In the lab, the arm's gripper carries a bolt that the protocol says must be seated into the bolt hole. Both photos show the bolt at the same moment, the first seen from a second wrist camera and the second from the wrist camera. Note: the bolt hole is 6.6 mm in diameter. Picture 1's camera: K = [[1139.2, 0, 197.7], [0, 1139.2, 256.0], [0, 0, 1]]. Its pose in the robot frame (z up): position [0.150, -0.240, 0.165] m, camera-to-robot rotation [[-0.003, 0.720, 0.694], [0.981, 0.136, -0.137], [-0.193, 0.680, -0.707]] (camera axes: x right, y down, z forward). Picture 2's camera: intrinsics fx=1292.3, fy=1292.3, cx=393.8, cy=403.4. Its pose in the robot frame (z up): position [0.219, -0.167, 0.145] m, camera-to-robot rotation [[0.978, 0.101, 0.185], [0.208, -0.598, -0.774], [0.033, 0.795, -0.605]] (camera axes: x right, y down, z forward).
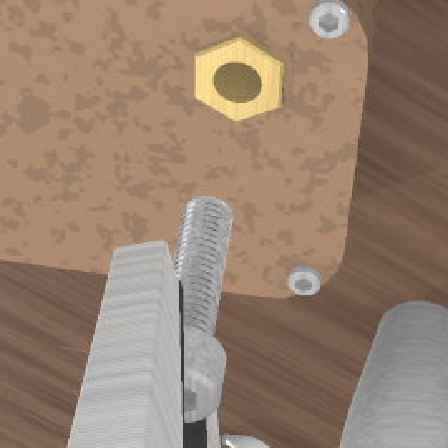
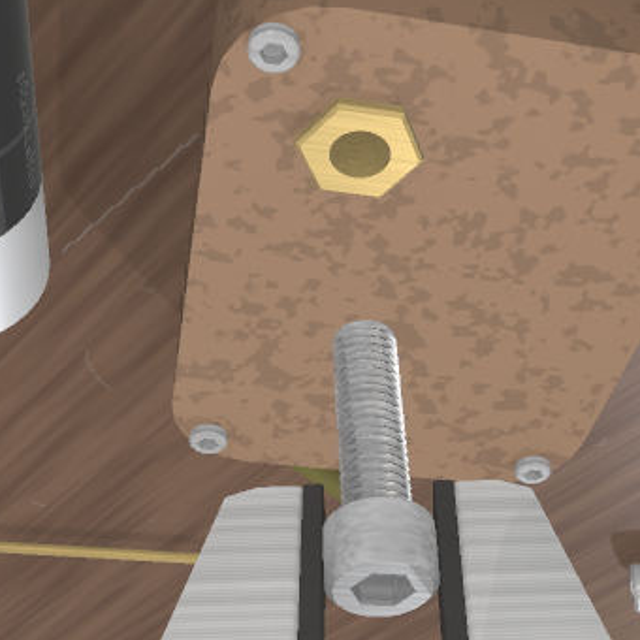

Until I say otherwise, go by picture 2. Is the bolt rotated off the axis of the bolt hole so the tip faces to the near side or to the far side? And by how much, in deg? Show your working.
If it were straight, the bolt would be seen about 50° from end-on
It's seen about 47° from end-on
Its rear end leans 50 - 47 = 3° to the near side, so its tip points to the far side
Answer: far side, 3 deg
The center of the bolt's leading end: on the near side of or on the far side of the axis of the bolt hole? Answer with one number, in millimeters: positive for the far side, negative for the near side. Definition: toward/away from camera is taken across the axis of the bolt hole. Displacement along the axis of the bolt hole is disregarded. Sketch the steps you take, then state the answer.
Picture 2: tip at (364, 340), bolt hole at (360, 154)
Picture 1: tip at (208, 213), bolt hole at (237, 82)
Let g be the gap along the axis, d the offset away from picture 2's camera, and s the offset to the right in picture 2
s ≈ 0.0 mm
In picture 2 it looks 16.9 mm out along the axis: 0.67 g + 0.75 d = 16.9
In picture 1 it looks 1.1 mm across the axis (right is positive): -0.91 d + 0.4 s = 1.1
Solving: g = 26.6 mm, d = -1.2 mm
Answer: -1.2
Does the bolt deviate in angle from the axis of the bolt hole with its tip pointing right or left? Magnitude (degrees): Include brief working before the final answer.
Tip at (364, 340)
20 mm back along its center line: (377, 515)
If it were straight, that would be at (368, 523)
The difference has a component of 9.0 px right
At about 12.0 px/mm, that's 9.0 / 12.0 = 0.8 mm
Its rear end leans asin(0.8 / 20) = 2° that way, so its tip points left
Answer: left, 2 deg
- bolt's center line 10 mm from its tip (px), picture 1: (196, 275)
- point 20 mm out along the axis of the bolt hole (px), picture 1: (209, 177)
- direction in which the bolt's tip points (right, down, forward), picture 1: [0.14, -0.71, 0.70]
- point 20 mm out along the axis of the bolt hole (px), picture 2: (363, 294)
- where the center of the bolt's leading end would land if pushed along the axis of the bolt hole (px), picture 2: (359, 146)
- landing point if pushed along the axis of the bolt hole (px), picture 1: (246, 82)
